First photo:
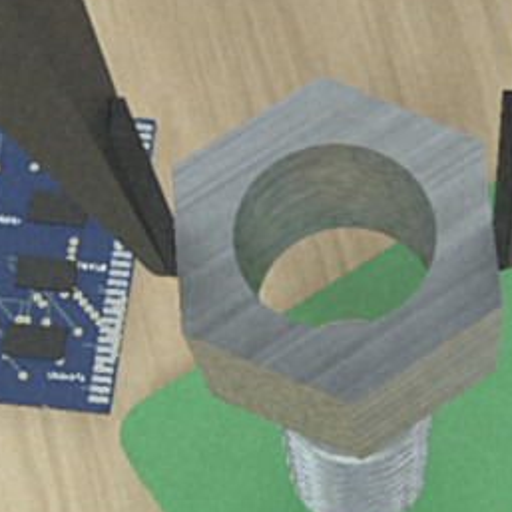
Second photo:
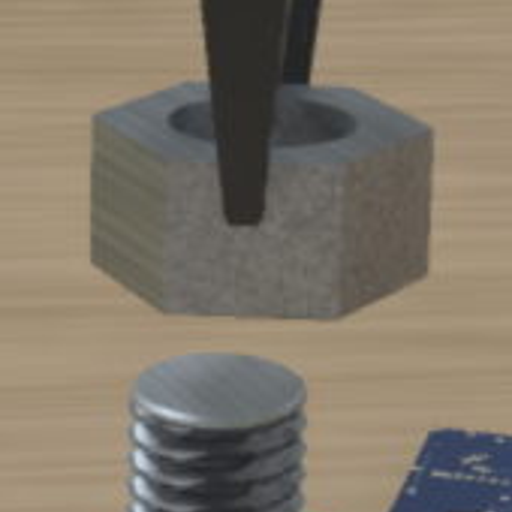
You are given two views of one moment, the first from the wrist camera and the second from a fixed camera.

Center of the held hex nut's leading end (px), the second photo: (259, 270)
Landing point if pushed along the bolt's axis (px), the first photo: (350, 357)
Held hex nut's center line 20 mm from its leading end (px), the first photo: (335, 235)

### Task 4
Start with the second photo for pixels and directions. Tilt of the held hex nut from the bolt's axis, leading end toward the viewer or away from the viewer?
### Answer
Toward
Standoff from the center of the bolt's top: 1.62 cm
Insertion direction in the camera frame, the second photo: [-0.05, 0.95, 0.30]
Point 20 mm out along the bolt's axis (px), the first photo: (350, 330)

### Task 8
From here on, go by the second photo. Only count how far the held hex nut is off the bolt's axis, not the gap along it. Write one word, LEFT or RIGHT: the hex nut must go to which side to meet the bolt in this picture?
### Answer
LEFT

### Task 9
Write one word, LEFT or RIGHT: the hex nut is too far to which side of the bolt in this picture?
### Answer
RIGHT
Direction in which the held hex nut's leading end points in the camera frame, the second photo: [-0.05, 0.97, 0.25]

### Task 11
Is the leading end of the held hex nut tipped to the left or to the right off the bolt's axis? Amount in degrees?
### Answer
0°
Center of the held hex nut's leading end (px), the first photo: (347, 309)
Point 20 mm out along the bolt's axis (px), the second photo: (221, 242)
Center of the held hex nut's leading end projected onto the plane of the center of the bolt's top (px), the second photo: (256, 385)
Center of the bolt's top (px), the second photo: (218, 384)
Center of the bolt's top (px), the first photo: (353, 388)

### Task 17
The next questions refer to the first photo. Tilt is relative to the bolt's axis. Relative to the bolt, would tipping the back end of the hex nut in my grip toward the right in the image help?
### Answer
Yes

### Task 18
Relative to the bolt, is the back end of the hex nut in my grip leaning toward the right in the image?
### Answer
No
